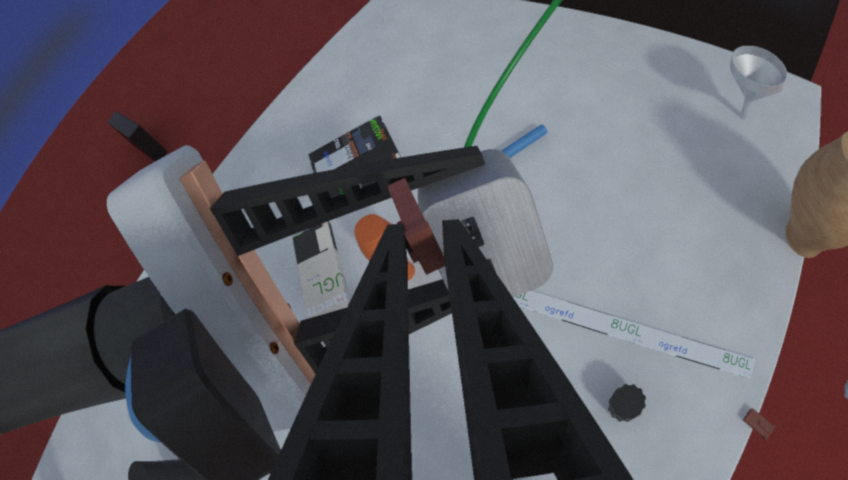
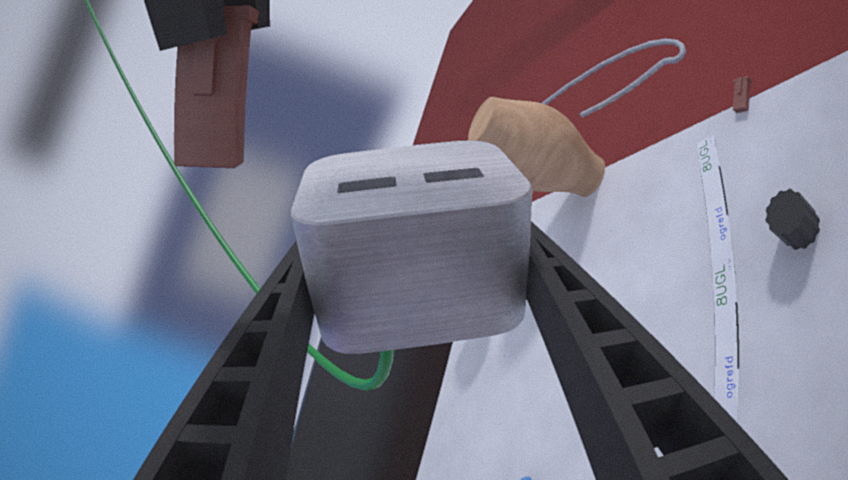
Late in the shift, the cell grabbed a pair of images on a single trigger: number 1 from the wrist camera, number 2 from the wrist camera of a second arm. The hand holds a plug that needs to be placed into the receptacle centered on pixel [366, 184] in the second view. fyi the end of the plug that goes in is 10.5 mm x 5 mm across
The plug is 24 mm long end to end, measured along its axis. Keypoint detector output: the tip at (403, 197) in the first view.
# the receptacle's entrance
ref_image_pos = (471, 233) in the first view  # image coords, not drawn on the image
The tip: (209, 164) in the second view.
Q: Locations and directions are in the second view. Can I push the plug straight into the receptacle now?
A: Not yet. Swing the plug's tail end 12.9 deg left and 6.8 deg towards the camera, pivoting on its tip. Move the plug 25.7 mm right and 6.7 mm away from the camera. Then guide it straight in.
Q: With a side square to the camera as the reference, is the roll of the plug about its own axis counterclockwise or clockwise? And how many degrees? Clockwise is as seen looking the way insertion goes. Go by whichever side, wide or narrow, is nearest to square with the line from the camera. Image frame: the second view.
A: 20.1 deg clockwise
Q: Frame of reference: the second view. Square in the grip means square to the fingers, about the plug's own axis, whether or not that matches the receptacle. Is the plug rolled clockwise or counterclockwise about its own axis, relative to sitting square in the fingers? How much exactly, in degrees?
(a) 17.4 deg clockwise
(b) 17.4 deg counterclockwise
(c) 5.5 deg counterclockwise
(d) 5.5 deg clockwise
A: b
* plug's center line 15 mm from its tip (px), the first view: (417, 228)
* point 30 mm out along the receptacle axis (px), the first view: (487, 291)
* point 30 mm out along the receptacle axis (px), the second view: (347, 18)
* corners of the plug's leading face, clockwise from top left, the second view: (173, 166), (185, 161), (244, 163), (235, 169)
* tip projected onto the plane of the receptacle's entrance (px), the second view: (226, 230)
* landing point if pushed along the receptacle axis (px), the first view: (403, 180)
